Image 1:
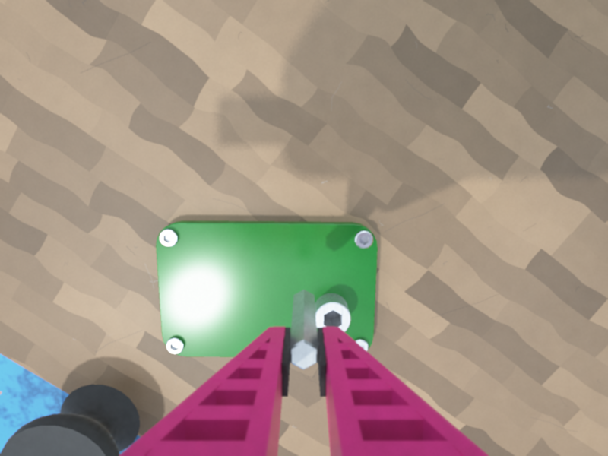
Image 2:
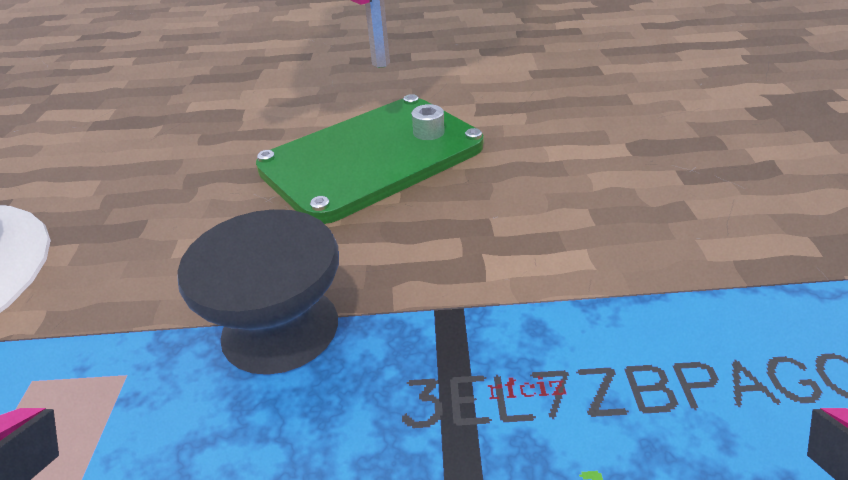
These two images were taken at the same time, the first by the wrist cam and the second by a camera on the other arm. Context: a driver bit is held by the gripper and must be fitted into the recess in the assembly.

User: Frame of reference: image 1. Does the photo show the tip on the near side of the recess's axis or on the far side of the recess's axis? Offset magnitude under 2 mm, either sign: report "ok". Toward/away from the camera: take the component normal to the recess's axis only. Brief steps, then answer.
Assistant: Image 1: tip at (304, 300), recess at (332, 319)
Image 2: tip at (381, 64), recess at (427, 111)
Let g be the gap along the axis, d the offset away from image 1's camera, and s the offset to the right in image 1
s ≈ -8.7 mm
In image 1 it looks -7.2 mm out along the axis: 0.42 g + 0.9 d + 0.07 s = -7.2
In image 2 it looks 18.9 mm out along the axis: 0.89 g - 0.34 d + 0.31 s = 18.9
Solving: g = 18.2 mm, d = -15.8 mm
Answer: Near side

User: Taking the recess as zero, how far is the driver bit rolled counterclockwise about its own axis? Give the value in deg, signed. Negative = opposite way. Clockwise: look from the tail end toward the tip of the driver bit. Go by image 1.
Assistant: 0

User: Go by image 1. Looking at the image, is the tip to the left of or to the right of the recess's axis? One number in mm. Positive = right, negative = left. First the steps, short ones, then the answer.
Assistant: Tip at (304, 300), recess at (332, 319)
Gap along the axis ≈ 18.3 mm
Pushed straight in, it lands at (304, 280)
Its miss has a component of 24.5 px left
Scale that way ≈ 2.81 px/mm
Offset = 24.5 / 2.81 = 8.7 mm
Answer: -8.7

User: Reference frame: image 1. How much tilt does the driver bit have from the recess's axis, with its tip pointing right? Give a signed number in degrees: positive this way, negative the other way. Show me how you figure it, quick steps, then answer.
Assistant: Tip at (304, 300)
30 mm back along its center line: (303, 351)
If it were straight, that would be at (303, 351)
The difference has a component of 0.0 px left
At about 4.54 px/mm, that's 0.0 / 4.54 = 0.0 mm
Its tail end leans asin(0.0 / 30) = 0° that way
Answer: 0
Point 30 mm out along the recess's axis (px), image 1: (341, 366)
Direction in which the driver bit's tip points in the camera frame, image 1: [0.00, -0.18, 0.98]
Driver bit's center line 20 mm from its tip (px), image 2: (375, 13)
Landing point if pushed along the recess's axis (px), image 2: (385, 107)
